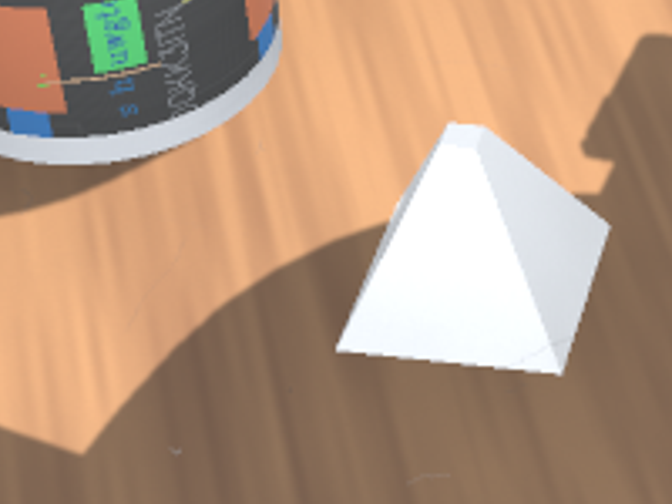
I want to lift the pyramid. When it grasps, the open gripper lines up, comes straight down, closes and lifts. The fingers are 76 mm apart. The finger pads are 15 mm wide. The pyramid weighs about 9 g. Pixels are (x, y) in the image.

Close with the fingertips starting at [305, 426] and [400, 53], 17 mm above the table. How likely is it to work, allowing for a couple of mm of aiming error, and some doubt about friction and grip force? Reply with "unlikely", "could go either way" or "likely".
could go either way
